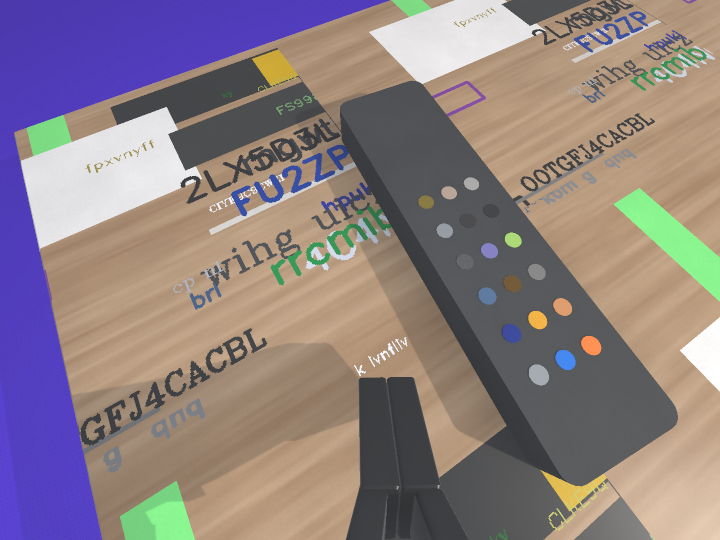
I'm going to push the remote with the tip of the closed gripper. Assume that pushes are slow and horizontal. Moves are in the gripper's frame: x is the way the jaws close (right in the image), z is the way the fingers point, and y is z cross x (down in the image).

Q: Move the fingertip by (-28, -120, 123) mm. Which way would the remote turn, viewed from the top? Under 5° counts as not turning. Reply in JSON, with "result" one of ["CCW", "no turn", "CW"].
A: {"result": "no turn"}

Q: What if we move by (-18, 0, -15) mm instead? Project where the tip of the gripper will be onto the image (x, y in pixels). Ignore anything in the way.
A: (333, 439)

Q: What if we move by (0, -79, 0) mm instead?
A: (395, 167)

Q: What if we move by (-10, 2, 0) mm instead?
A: (357, 404)

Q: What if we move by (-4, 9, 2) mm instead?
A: (374, 413)

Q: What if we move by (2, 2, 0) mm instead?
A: (392, 404)

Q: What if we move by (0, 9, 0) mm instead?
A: (384, 417)
